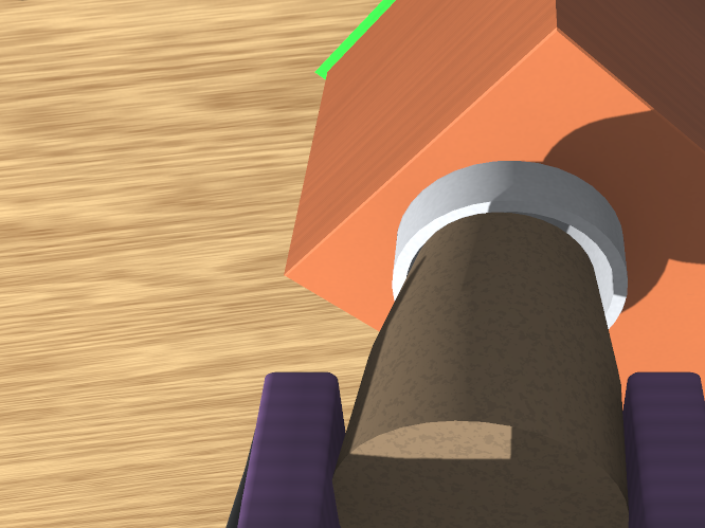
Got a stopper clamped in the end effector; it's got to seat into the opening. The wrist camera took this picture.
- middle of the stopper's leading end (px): (504, 280)
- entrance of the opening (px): (509, 290)
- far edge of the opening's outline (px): (509, 358)
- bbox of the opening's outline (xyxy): [405, 212, 613, 358]
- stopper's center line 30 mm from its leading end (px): (484, 455)
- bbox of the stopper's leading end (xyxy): [415, 212, 595, 341]
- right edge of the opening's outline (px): (613, 290)
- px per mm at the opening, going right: 6.3
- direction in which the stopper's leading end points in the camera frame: [0.10, -0.70, 0.71]
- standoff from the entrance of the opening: 0.013 m
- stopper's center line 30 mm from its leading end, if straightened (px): (503, 456)
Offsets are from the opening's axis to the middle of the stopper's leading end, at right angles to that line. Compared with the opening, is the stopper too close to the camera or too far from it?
Too close
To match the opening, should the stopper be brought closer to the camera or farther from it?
Farther
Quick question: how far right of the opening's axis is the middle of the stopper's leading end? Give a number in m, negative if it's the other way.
-0.001
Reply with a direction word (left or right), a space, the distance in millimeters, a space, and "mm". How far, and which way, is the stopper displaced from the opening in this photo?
left 1 mm
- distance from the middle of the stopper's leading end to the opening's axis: 0.015 m
